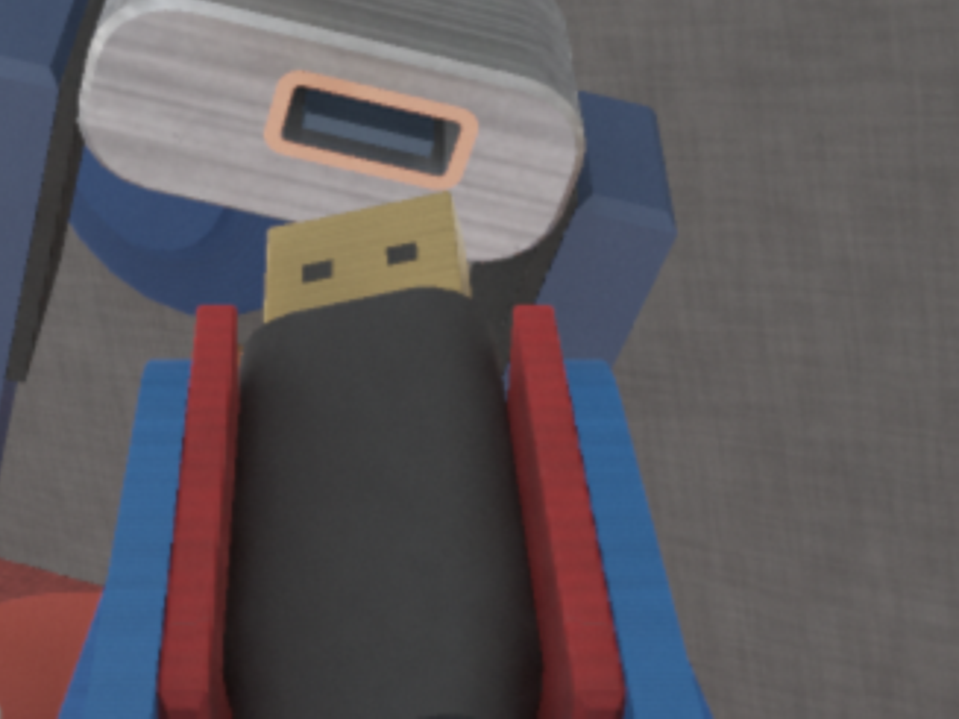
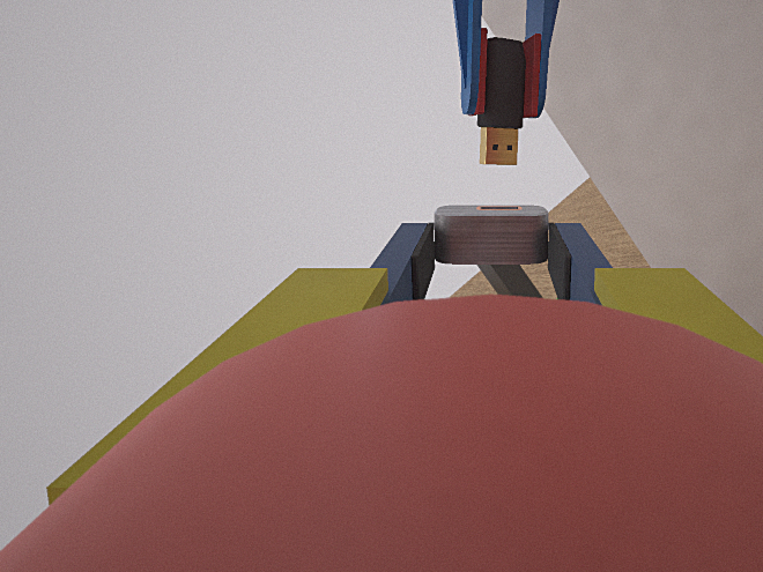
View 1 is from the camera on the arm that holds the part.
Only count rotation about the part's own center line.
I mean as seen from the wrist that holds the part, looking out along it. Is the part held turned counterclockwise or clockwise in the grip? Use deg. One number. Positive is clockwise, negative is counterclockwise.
-15

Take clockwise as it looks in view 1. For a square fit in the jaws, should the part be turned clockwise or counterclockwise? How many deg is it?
Clockwise, 15 deg
